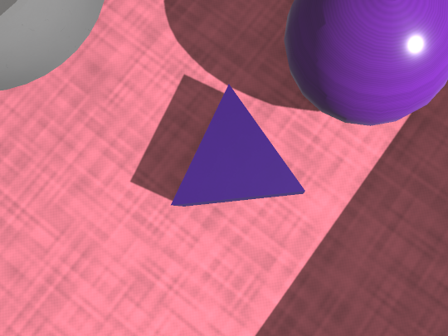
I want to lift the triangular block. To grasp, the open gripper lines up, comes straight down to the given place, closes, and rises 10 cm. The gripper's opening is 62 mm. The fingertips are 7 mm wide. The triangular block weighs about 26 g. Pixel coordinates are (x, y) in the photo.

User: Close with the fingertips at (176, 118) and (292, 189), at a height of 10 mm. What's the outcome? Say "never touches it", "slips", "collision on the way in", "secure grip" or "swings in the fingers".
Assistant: collision on the way in
